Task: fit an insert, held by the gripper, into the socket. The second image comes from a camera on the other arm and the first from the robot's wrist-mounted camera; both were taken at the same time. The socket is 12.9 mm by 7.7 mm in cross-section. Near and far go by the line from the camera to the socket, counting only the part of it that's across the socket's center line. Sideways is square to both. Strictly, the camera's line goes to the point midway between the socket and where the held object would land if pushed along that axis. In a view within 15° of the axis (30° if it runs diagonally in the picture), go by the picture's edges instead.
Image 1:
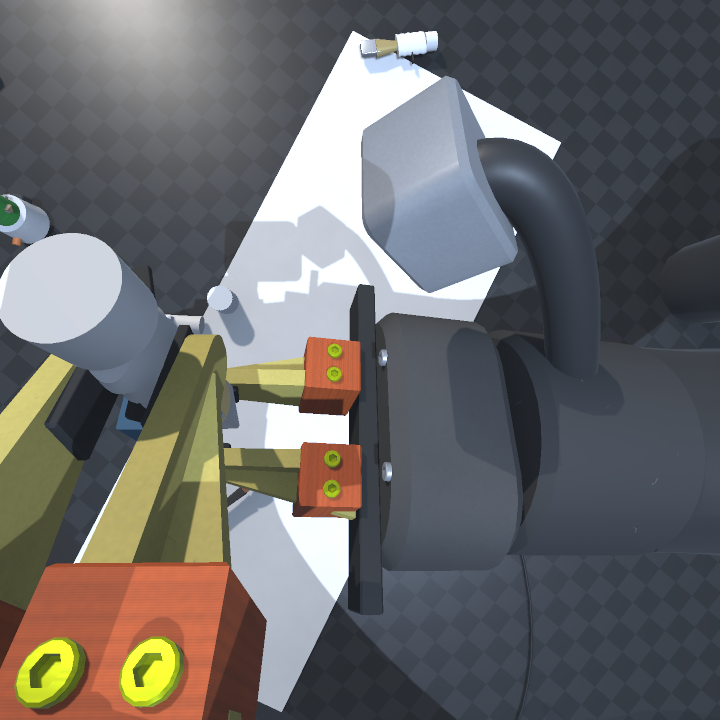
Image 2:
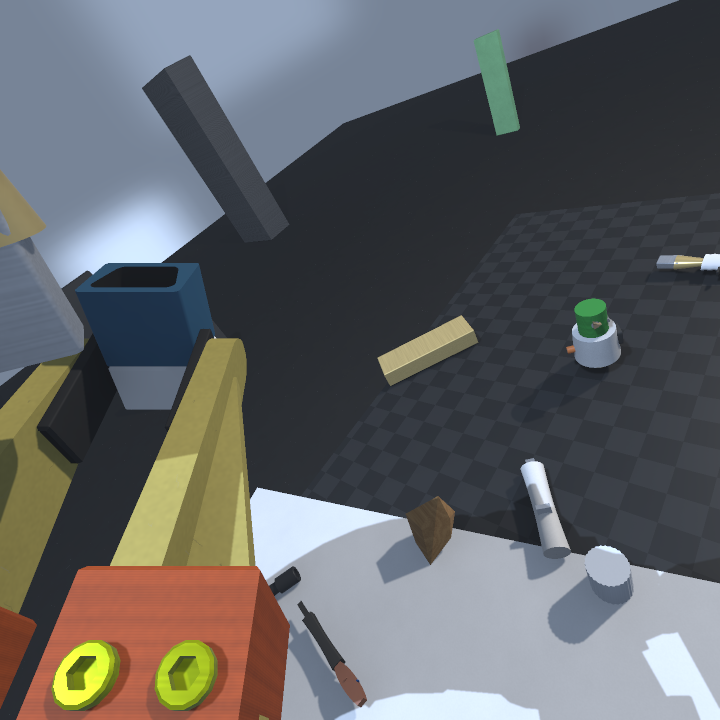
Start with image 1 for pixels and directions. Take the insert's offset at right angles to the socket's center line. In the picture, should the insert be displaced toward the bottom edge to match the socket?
No
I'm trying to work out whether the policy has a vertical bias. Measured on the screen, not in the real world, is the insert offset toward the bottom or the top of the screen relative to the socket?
Bottom
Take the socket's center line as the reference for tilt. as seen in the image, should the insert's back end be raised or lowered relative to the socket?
it should be raised.
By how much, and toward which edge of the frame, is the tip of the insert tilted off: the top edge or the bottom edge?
8° toward the top edge
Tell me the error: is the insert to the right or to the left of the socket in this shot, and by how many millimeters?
To the right, 21.7 millimeters
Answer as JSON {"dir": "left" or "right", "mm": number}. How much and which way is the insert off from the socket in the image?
{"dir": "right", "mm": 21.7}
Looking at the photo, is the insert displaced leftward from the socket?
No
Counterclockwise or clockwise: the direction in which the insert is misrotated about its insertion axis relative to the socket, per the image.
counterclockwise
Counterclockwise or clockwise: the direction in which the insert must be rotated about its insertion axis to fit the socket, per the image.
clockwise
